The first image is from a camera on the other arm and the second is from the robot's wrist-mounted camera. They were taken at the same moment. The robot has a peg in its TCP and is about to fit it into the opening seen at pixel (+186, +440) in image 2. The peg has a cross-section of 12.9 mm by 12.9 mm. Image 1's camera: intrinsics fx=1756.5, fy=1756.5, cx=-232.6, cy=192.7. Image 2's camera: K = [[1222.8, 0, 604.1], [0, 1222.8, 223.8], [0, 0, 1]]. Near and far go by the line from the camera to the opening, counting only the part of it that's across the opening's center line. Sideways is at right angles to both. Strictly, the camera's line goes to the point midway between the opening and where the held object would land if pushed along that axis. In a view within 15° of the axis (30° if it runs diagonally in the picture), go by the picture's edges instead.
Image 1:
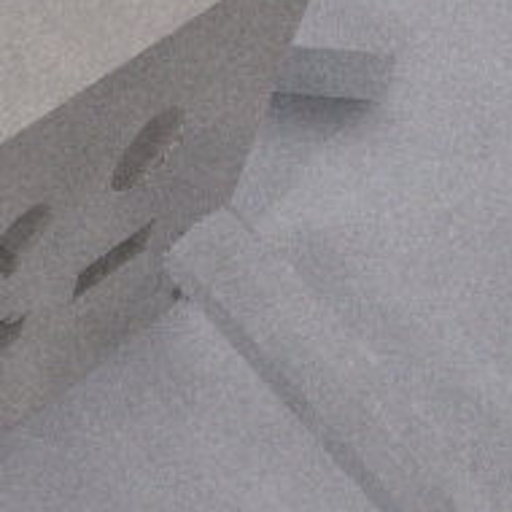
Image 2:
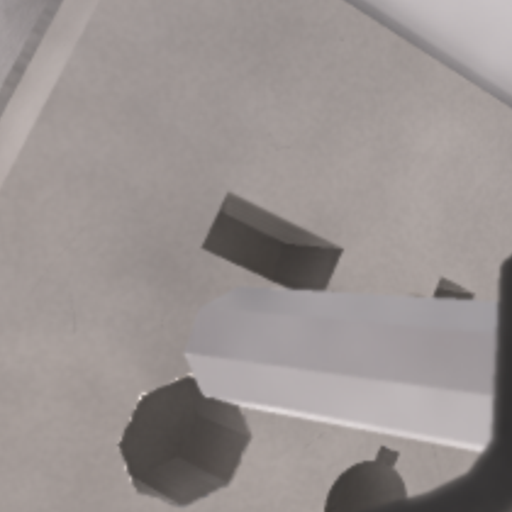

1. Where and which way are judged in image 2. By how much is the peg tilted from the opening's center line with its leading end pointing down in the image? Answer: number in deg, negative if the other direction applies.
5
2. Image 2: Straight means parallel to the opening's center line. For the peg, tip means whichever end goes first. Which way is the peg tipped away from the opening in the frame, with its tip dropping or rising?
dropping
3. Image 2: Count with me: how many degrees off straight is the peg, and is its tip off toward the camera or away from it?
7 degrees, toward the camera.
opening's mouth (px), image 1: [149, 149]
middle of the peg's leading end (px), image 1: [196, 234]
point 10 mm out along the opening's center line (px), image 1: [202, 191]
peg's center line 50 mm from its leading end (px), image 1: [440, 501]
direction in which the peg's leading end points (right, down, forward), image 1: [-0.55, -0.71, 0.45]
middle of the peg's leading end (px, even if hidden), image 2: [237, 346]
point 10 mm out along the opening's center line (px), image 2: [217, 455]
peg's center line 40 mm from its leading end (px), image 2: [457, 373]
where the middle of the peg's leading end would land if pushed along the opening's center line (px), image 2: [206, 337]
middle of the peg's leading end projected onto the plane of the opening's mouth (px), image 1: [145, 194]
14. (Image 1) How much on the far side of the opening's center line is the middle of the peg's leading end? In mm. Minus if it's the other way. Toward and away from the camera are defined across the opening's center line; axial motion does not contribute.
11
